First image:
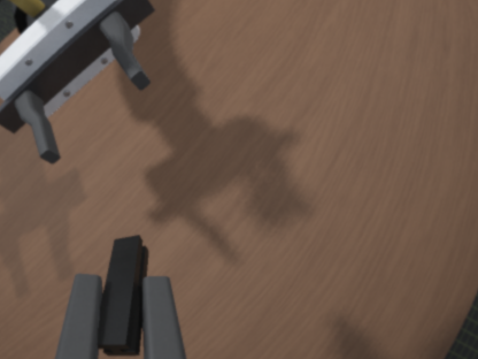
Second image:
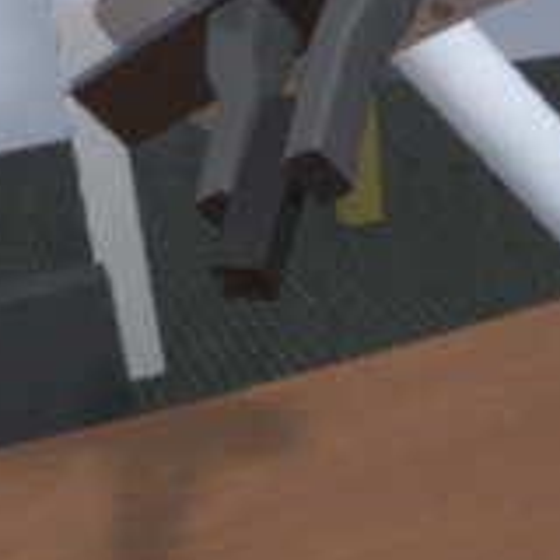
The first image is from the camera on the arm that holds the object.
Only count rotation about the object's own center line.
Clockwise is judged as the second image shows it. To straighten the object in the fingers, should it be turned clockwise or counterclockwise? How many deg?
Counterclockwise, 25 degrees
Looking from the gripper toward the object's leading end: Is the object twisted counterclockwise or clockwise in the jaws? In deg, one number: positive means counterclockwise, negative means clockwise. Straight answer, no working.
+25
